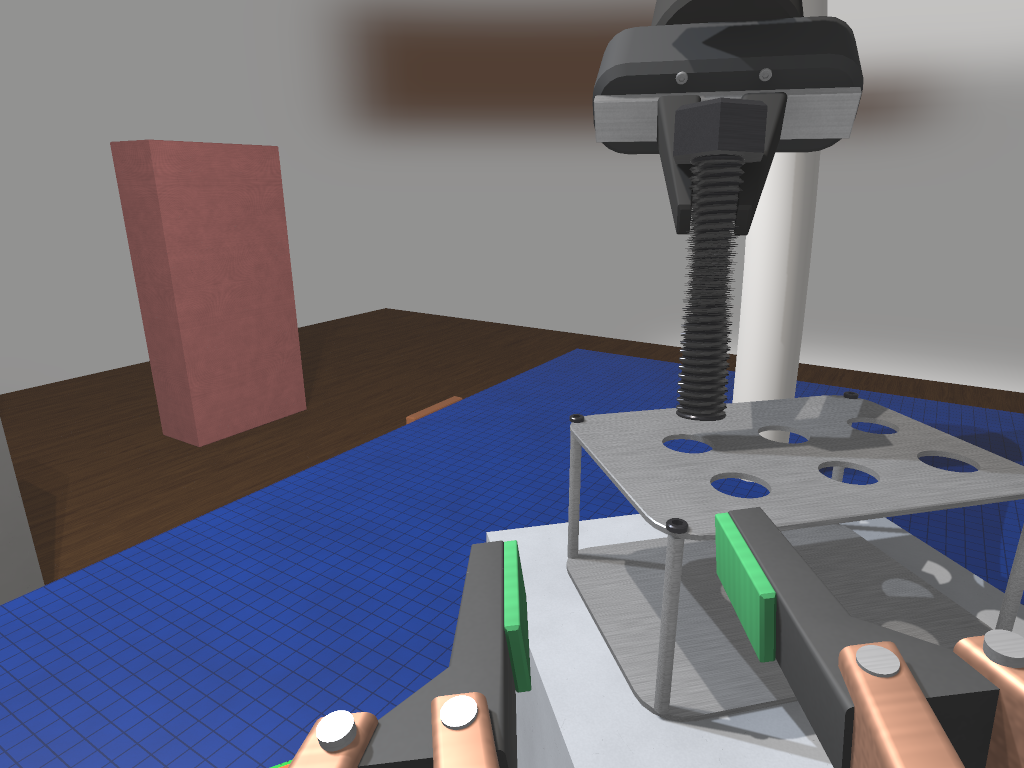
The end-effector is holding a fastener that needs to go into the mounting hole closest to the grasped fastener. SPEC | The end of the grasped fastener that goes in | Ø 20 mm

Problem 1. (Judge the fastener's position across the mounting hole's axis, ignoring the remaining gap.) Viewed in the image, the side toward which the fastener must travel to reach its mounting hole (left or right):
Left
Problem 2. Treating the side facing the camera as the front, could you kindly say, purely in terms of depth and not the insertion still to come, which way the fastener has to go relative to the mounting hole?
Toward the front
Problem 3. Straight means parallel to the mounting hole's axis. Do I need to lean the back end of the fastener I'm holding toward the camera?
Yes.
